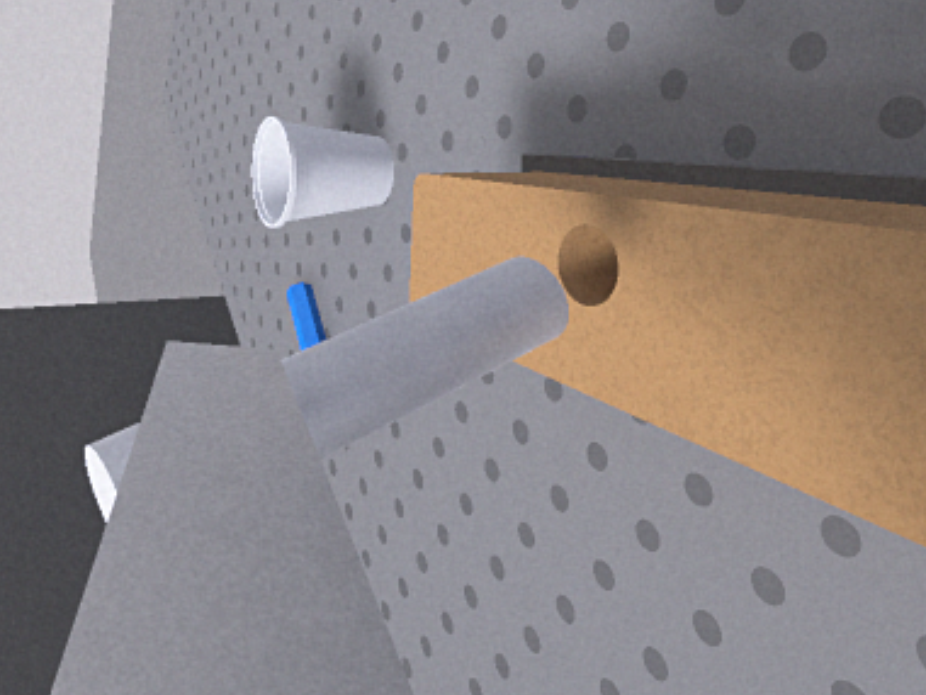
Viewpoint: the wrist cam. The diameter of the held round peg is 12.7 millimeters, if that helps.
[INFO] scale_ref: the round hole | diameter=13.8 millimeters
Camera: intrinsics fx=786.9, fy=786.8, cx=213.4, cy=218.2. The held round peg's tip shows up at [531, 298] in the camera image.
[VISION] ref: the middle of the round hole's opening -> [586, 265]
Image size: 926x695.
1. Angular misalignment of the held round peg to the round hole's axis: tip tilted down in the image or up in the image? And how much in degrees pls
Up, 16.4 degrees
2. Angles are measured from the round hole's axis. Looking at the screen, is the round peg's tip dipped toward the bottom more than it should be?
No
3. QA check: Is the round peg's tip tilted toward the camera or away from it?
The tip is tilted 7.0° away from the camera.
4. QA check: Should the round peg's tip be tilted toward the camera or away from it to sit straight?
The tip should be tilted 7.0° toward the camera.
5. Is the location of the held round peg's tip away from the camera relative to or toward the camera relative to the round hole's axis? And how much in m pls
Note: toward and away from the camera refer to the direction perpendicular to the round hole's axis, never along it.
Toward, 0.0128 m
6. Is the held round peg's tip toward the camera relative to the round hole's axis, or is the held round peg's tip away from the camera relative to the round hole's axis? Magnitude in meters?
Toward, 0.0128 m
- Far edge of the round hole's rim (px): [558, 267]
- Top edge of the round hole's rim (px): [582, 224]
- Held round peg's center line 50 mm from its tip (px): [234, 440]
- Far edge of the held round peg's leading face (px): [499, 300]
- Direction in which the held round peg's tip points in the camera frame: [0.86, -0.29, 0.41]
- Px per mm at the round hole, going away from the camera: 4.4
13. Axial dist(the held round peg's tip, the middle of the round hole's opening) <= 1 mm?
No
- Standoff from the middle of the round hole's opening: 0.0215 m
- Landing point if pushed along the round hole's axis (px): [651, 290]
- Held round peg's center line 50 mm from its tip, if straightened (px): [194, 321]
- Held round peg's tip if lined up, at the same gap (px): [475, 271]
